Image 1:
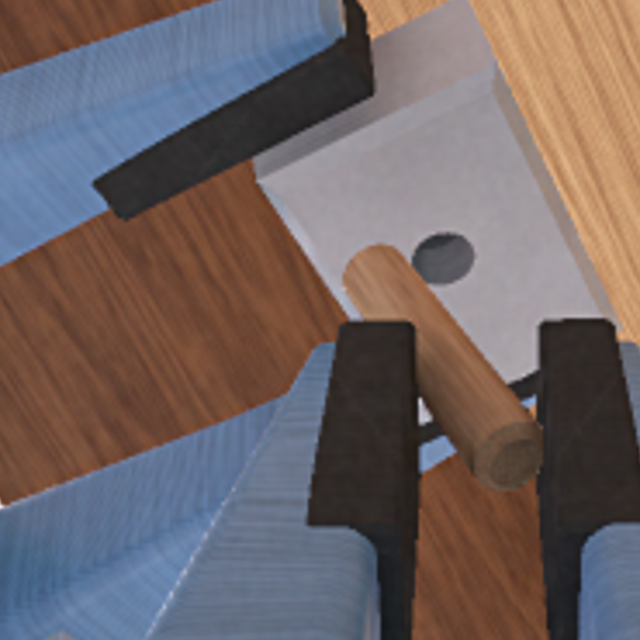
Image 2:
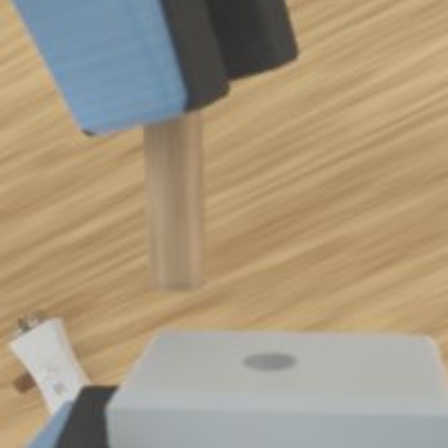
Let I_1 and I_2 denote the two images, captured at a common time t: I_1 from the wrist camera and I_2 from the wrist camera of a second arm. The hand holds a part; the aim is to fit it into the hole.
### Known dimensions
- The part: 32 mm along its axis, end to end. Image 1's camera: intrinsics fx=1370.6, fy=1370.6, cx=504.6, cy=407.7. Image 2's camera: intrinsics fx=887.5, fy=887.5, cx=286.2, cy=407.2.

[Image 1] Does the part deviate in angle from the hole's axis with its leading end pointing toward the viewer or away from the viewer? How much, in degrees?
5 degrees away
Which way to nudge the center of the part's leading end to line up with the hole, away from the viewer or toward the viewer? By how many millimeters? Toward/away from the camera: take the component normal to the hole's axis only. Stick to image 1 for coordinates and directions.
8 mm away
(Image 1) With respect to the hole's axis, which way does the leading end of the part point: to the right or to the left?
left
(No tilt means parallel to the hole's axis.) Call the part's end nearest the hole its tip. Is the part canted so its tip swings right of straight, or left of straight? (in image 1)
Left
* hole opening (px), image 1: (443, 259)
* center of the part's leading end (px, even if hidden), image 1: (371, 270)
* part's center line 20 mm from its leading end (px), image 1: (455, 382)
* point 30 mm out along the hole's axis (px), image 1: (509, 464)
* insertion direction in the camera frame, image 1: [-0.22, -0.66, 0.72]
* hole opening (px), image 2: (270, 361)
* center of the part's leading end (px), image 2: (178, 291)
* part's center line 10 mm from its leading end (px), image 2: (175, 198)
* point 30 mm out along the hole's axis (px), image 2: (268, 91)
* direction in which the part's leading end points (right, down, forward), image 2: [0.02, 0.99, 0.15]
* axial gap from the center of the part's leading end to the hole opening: 10 mm
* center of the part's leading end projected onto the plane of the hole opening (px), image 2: (182, 374)
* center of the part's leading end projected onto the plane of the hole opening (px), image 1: (356, 212)
